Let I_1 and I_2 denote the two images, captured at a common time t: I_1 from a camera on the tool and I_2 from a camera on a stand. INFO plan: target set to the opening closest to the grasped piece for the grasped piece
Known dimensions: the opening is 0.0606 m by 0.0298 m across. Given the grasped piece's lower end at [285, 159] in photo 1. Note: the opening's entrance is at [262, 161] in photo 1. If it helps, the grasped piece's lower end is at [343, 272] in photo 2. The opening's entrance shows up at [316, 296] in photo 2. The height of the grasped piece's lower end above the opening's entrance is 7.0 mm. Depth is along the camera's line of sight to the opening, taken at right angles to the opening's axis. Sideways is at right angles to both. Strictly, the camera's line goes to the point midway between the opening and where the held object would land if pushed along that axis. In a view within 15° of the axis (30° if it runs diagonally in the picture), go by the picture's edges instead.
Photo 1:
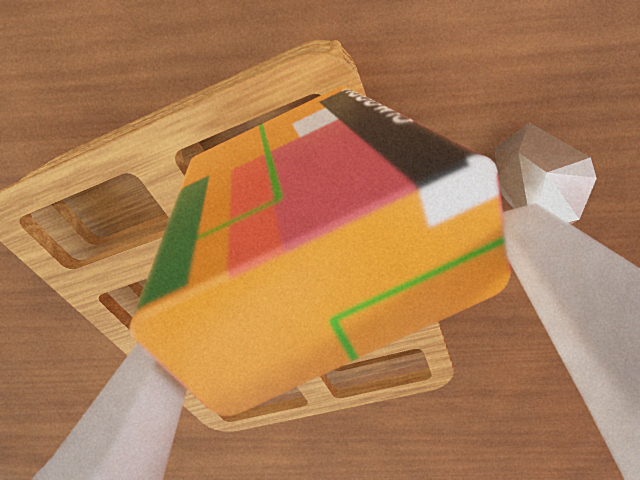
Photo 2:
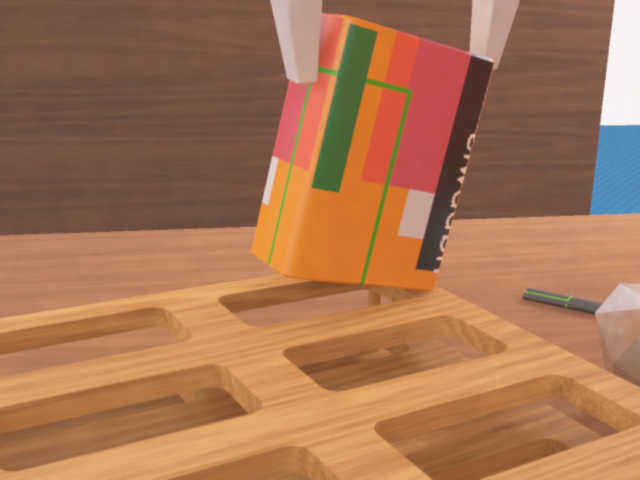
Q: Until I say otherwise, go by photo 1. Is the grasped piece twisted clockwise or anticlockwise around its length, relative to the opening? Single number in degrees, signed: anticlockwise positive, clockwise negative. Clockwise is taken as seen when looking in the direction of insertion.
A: 0
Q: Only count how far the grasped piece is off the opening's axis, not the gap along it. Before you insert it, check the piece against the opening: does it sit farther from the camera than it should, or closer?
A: Closer
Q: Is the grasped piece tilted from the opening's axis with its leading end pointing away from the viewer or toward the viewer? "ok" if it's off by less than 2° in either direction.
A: Away
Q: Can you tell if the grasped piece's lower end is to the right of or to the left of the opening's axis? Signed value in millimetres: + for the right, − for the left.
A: 7
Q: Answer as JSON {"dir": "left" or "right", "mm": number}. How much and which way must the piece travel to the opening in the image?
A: {"dir": "left", "mm": 7}
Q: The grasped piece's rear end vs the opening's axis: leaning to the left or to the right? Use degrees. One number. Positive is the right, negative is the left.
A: 10
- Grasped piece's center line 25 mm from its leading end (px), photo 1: [295, 186]
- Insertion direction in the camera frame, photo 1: [0.01, -0.57, 0.82]
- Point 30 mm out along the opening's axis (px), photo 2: [317, 208]
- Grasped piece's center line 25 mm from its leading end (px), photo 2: [361, 199]
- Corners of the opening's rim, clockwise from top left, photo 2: [212, 297], [369, 270], [418, 296], [251, 329]
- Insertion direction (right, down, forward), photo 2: [-0.02, 0.96, 0.29]
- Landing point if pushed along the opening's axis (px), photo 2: [343, 292]
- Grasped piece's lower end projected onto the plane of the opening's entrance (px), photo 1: [287, 152]
